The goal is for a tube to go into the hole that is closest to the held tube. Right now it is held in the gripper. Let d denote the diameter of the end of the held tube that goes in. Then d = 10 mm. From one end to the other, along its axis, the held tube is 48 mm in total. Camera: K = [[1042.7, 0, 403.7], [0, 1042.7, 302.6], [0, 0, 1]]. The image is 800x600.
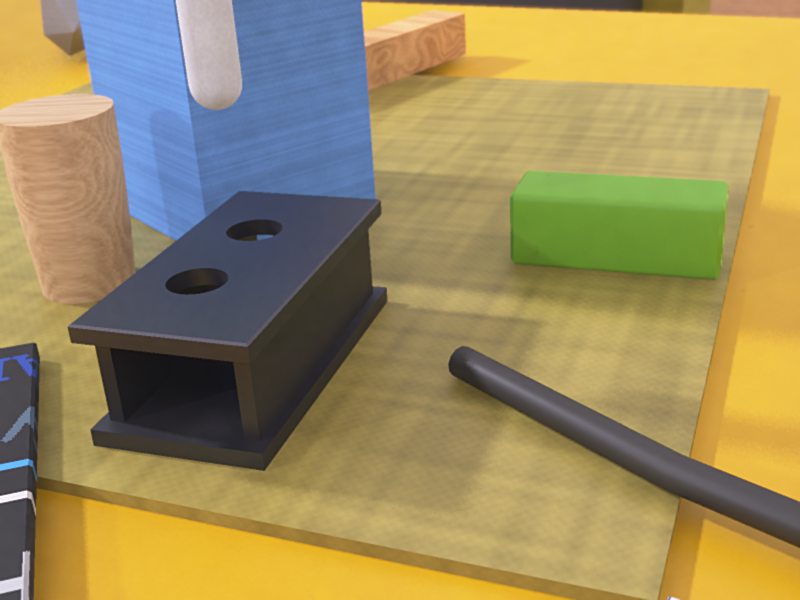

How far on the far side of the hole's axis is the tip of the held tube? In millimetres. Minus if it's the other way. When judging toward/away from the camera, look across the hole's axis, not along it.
-2

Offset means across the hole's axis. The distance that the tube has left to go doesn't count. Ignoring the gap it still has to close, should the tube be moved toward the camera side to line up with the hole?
No

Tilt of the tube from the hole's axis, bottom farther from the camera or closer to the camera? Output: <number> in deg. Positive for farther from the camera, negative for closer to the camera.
0

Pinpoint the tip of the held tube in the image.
(219, 108)

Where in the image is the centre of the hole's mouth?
(254, 229)

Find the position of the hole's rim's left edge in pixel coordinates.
(226, 233)

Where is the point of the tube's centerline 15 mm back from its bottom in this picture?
(207, 28)

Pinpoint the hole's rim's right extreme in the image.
(282, 226)

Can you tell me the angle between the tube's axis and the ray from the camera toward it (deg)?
75°

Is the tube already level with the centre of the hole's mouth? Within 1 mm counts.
No

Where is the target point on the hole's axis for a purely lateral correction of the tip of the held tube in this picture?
(238, 103)

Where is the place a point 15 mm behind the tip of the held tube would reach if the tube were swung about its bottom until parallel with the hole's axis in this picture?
(208, 28)

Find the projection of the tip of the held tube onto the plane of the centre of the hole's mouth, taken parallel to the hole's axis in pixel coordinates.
(236, 235)

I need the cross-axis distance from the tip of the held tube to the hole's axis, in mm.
4 mm
